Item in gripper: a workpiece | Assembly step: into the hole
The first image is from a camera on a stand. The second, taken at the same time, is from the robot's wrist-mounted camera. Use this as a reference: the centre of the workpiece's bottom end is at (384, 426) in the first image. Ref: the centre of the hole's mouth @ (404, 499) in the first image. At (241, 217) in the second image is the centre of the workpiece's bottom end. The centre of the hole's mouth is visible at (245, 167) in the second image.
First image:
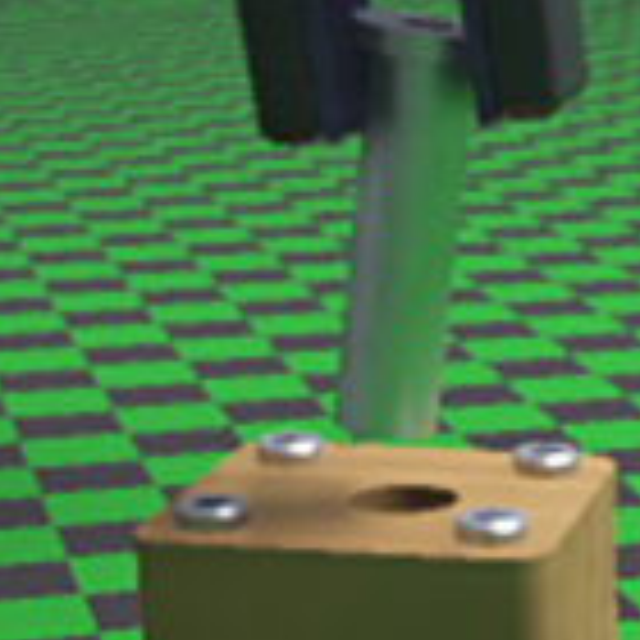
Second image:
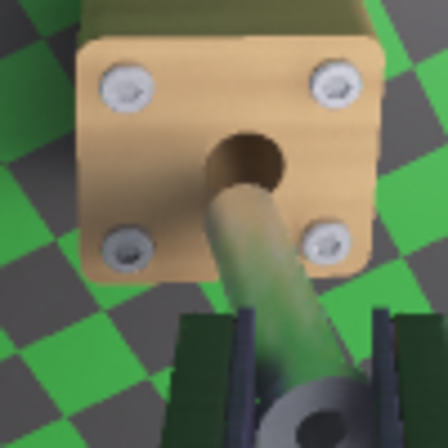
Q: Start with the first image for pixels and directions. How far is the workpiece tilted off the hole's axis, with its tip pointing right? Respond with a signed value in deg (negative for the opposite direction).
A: -8

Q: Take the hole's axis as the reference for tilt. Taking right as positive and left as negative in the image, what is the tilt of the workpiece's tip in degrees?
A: -8°

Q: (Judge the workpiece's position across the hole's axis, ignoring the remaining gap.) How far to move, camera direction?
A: 2 mm away from the camera.

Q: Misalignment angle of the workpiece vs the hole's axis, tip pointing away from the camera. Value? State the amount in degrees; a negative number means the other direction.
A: +2

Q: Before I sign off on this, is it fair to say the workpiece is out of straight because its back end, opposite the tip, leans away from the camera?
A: No
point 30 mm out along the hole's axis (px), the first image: (390, 133)
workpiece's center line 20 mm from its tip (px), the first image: (410, 182)
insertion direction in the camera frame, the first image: [-0.01, 0.94, 0.34]
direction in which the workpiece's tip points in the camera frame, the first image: [-0.15, 0.92, 0.35]
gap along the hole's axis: 7 mm
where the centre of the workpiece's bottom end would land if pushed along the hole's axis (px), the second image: (237, 184)
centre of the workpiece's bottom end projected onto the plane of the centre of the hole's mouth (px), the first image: (387, 505)

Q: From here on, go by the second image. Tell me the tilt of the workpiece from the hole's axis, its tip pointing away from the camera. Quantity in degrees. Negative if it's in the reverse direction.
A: -1
